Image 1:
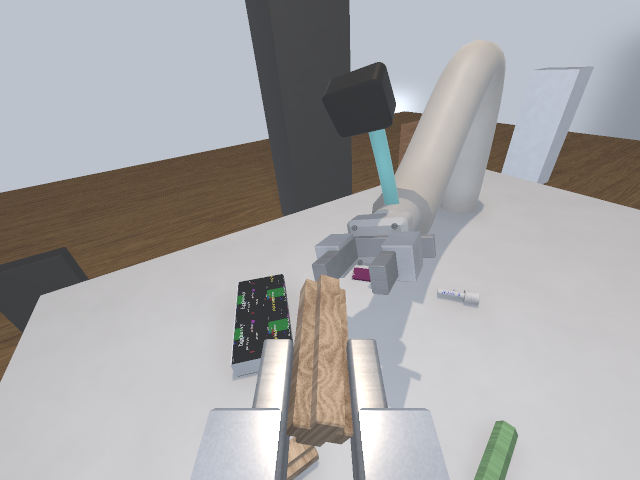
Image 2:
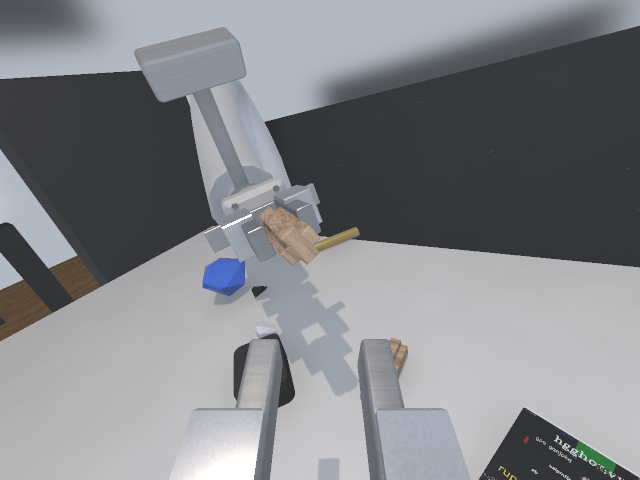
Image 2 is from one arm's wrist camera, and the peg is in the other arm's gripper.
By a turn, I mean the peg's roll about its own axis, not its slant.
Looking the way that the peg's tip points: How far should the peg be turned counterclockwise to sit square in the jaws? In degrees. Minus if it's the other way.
21

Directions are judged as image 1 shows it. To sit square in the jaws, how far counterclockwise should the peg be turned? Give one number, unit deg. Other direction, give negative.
21

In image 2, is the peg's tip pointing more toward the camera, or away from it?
Toward

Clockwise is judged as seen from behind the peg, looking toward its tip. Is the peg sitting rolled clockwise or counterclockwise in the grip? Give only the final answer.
Clockwise

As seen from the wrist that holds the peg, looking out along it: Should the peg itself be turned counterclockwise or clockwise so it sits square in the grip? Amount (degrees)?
21° counterclockwise
